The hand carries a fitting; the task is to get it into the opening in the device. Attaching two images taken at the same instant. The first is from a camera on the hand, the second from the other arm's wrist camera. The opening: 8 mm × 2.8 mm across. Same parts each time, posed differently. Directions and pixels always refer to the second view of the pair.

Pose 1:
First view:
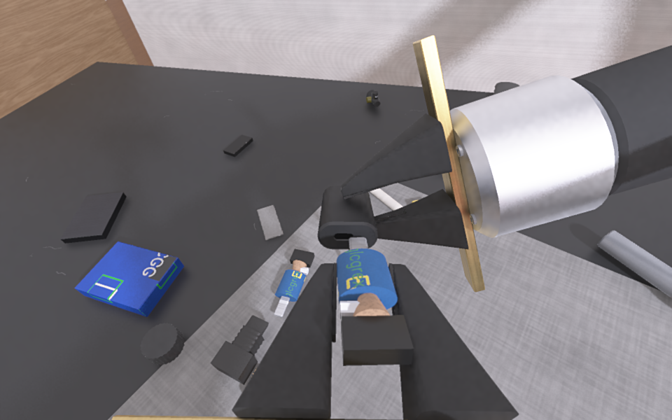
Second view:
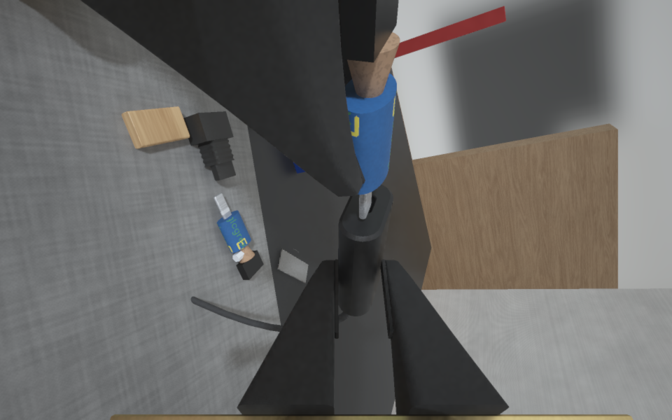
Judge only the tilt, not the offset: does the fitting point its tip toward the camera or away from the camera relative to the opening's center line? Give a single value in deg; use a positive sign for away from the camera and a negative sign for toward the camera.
2
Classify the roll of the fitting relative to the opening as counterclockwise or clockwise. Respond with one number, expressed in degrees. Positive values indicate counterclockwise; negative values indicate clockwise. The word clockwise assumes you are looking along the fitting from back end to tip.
0
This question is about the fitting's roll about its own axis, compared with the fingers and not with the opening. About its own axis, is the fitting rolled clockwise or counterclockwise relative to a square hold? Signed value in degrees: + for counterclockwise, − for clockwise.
0
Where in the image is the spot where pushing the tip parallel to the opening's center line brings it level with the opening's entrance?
[364, 216]
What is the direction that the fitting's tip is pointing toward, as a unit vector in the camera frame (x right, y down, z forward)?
[0.04, 0.67, 0.74]
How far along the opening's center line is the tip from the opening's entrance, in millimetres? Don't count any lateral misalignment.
3 mm

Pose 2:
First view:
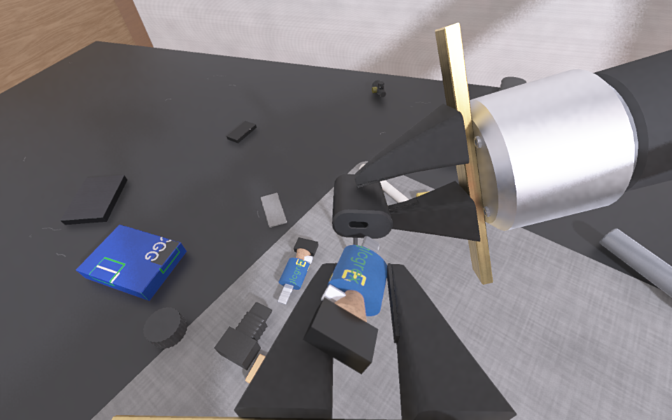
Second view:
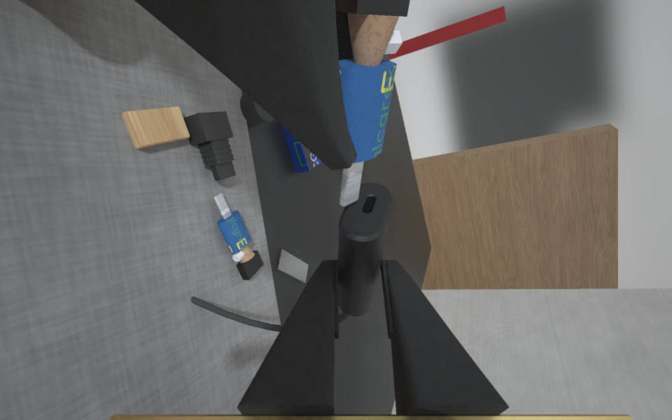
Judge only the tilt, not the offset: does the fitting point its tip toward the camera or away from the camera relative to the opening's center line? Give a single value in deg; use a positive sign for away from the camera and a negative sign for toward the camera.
-13
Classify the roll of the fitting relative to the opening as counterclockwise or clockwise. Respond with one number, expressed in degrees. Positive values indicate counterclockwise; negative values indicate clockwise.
-25
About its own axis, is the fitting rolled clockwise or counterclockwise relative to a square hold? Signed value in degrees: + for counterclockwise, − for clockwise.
-27
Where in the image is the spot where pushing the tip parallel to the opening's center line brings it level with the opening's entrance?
[348, 212]
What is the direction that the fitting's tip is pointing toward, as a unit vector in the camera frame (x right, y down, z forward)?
[-0.09, 0.84, 0.54]
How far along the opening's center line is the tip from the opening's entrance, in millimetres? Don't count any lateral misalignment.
5 mm

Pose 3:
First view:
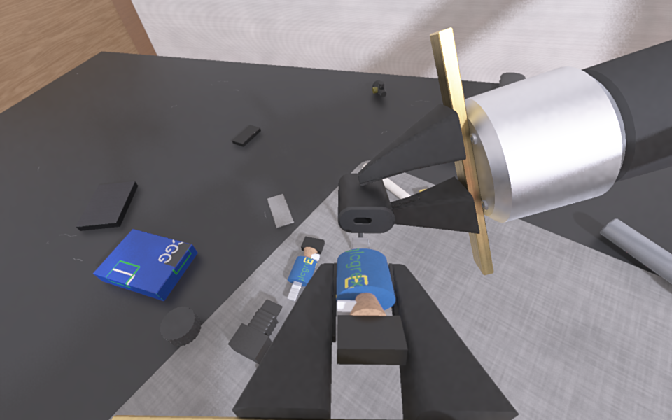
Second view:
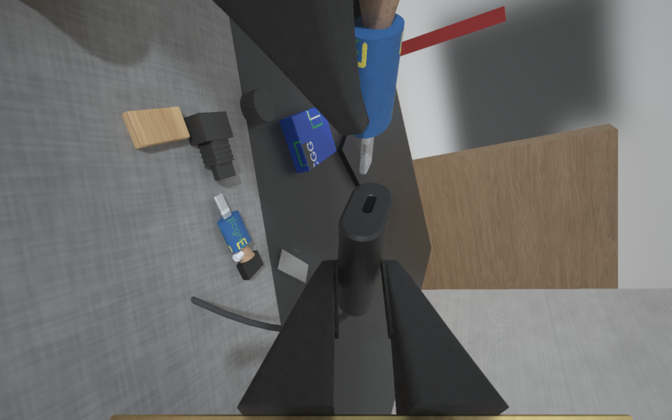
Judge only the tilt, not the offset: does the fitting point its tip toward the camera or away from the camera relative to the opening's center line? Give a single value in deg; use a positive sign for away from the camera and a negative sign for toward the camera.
0
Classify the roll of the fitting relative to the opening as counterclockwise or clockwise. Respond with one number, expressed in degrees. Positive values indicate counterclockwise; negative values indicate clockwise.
0
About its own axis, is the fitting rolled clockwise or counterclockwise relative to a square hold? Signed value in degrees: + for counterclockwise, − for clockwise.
0
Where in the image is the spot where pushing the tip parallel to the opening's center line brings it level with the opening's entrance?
[363, 198]
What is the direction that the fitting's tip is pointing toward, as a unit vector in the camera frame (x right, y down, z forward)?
[0.00, 0.70, 0.72]
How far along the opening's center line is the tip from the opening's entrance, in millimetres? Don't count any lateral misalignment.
12 mm

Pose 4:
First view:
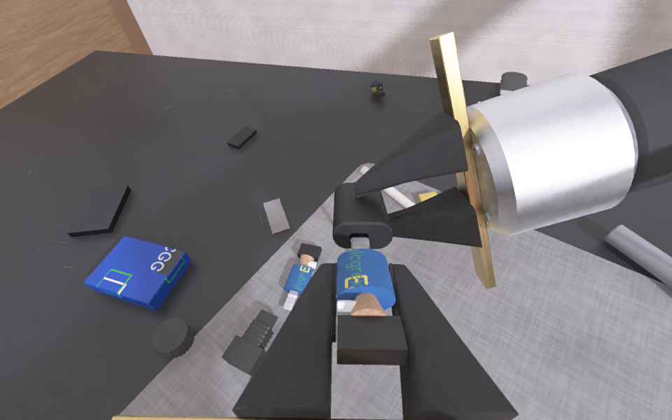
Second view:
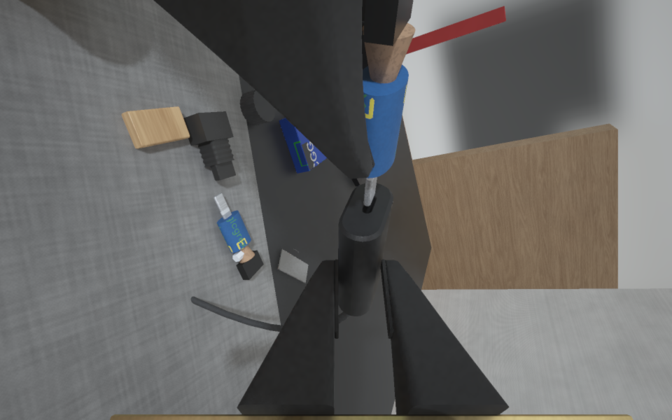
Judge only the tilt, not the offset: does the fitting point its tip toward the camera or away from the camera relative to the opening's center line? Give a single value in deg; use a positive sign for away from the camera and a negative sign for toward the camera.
0
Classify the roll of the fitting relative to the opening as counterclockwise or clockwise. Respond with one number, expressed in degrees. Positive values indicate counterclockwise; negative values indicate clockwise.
0
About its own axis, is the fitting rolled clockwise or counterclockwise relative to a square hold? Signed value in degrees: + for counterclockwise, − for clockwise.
0
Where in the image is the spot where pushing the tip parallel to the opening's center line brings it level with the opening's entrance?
[368, 204]
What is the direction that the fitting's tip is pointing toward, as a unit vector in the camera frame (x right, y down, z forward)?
[-0.01, 0.70, 0.72]
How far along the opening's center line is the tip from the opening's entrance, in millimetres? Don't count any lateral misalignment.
2 mm

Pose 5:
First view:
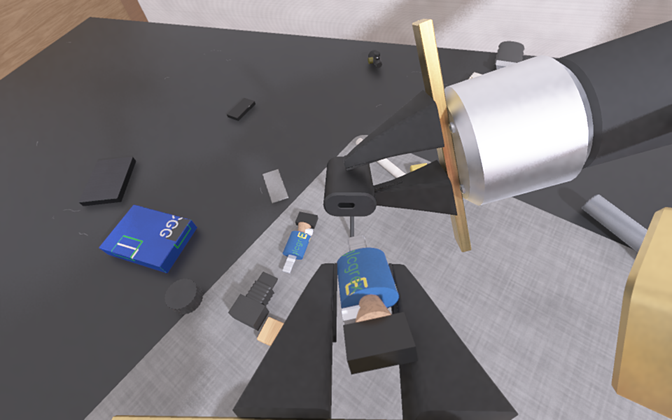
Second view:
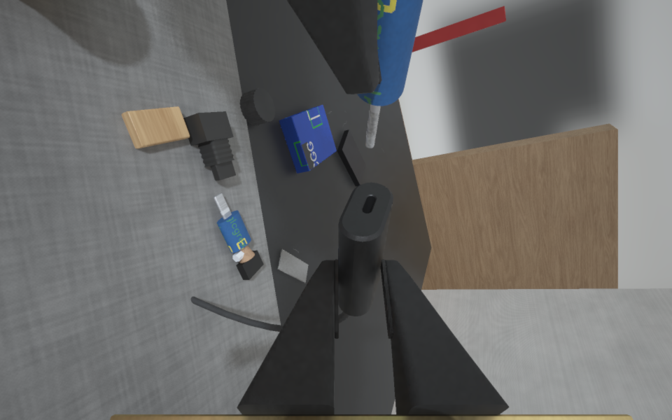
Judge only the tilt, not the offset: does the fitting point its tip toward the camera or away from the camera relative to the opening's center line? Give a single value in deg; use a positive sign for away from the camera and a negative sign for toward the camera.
5
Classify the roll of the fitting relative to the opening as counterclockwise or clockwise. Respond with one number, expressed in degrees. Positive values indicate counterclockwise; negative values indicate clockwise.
13
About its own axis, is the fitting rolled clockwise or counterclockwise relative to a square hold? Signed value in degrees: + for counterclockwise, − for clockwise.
13
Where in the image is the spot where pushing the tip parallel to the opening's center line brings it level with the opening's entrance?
[363, 211]
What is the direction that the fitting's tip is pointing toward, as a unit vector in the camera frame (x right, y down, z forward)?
[-0.04, 0.63, 0.78]
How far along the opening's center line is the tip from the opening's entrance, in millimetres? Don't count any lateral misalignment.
26 mm
